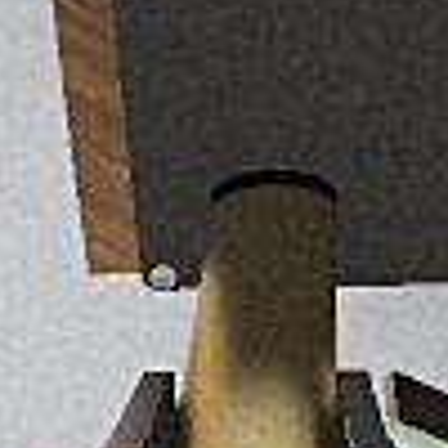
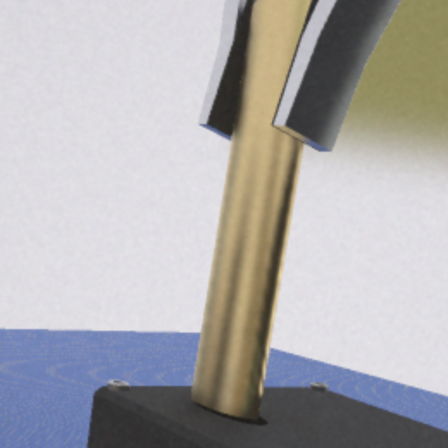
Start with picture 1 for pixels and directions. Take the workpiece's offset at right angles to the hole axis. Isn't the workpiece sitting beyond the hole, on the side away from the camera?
Yes
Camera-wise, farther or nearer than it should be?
Farther
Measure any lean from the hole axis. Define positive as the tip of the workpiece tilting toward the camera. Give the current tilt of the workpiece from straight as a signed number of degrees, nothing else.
-1.6
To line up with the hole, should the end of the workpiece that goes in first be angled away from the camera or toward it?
toward
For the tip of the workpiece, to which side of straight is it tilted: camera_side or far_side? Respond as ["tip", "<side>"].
["tip", "far_side"]
